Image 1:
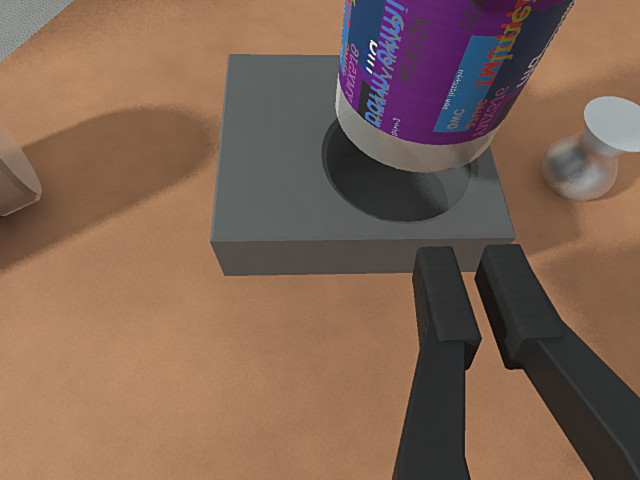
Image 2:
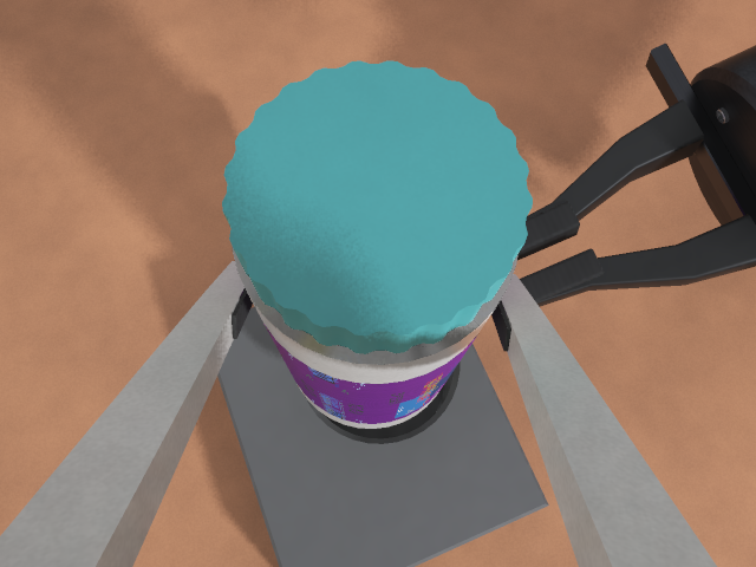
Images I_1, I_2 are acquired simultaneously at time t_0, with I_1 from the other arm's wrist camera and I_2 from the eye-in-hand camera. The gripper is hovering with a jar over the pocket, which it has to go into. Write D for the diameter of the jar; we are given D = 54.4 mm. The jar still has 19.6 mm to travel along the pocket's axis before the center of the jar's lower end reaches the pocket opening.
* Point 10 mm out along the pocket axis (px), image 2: (379, 354)

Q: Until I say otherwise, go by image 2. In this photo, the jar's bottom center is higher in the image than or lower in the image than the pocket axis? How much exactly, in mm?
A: 0.0 mm
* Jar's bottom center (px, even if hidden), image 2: (370, 347)
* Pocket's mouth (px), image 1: (399, 155)
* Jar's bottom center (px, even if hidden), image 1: (414, 111)
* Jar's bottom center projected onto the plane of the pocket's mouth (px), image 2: (369, 360)
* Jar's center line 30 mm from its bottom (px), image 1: (439, 32)
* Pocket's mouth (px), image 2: (379, 360)
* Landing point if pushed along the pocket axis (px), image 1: (401, 149)
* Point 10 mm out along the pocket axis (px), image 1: (405, 137)
